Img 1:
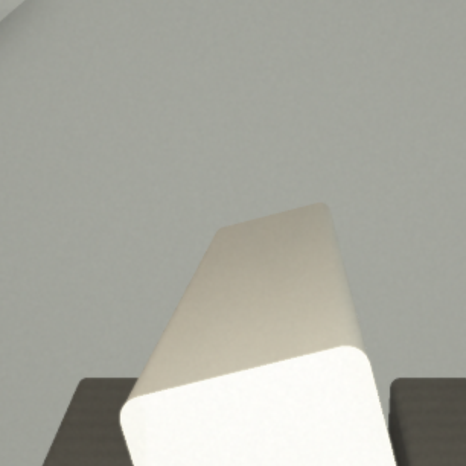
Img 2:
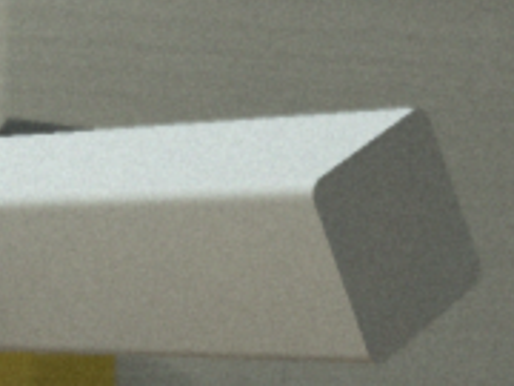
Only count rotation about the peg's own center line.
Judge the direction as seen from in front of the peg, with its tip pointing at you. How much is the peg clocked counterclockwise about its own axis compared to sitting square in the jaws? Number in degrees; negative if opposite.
-15
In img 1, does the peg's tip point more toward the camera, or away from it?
Away
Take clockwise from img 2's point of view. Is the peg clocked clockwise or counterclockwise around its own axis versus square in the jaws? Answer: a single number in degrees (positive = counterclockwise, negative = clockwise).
-15
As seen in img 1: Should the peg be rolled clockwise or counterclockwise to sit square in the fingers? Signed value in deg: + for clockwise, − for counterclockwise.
15
